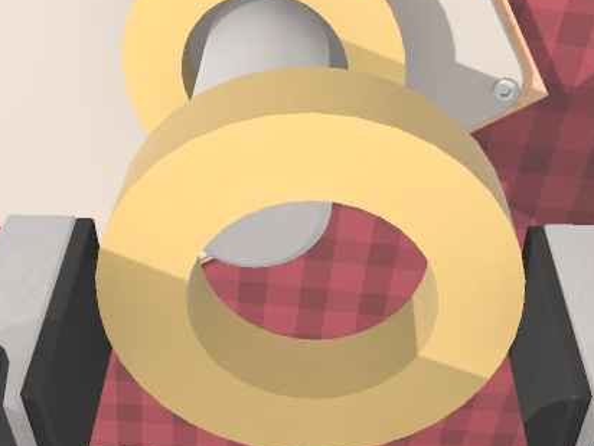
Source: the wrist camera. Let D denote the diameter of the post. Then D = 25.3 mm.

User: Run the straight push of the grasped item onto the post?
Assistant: No. Shift the grasped item 10 mm left. Then guide it straight on.
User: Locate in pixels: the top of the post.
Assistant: (250, 208)
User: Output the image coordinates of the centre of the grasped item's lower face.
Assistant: (314, 251)
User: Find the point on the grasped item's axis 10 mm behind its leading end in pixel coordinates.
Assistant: (313, 294)
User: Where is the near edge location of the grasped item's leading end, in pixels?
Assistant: (331, 66)
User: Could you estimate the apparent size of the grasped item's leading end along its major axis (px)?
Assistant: 394
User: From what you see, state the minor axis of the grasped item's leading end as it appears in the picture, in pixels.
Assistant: 325
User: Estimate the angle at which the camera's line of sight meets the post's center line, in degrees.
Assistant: 32
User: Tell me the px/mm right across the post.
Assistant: 6.5
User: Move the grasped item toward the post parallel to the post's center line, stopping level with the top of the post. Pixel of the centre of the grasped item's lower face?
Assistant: (315, 199)
